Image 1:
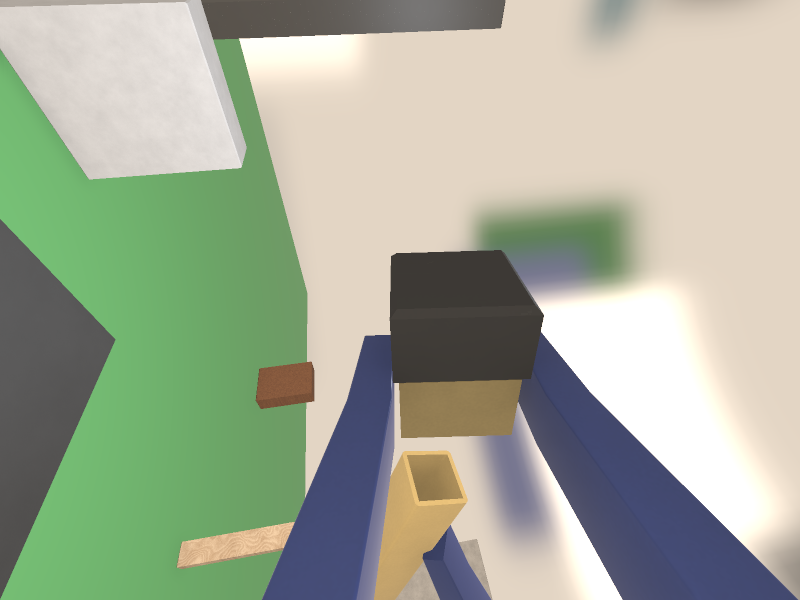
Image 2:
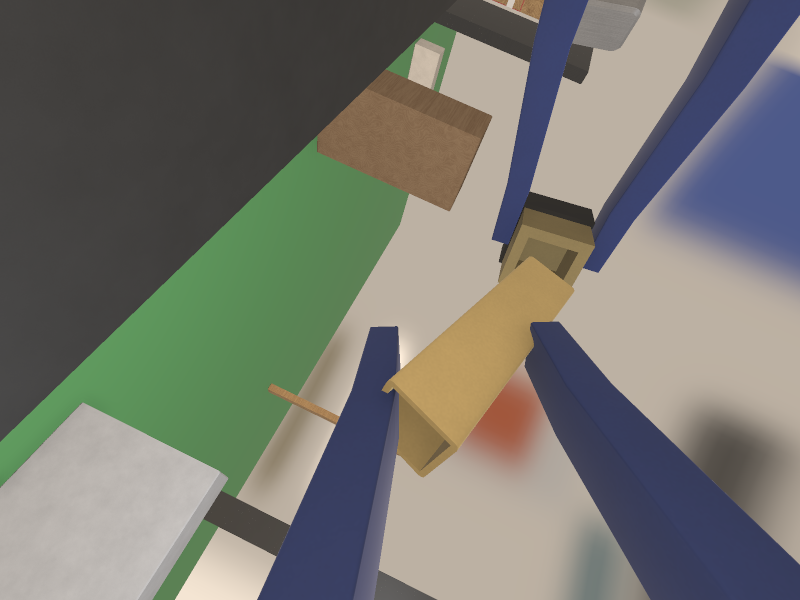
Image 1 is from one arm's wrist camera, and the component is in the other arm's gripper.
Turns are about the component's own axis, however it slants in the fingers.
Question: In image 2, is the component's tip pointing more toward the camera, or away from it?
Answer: away
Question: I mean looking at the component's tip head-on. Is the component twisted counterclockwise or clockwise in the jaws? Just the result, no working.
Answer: counterclockwise
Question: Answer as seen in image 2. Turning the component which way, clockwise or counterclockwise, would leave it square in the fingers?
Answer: counterclockwise
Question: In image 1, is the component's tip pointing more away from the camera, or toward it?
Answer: toward
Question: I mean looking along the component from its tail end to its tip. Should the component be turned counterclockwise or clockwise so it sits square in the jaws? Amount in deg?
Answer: 29 degrees counterclockwise
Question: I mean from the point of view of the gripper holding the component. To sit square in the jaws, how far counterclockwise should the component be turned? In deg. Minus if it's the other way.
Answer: 29
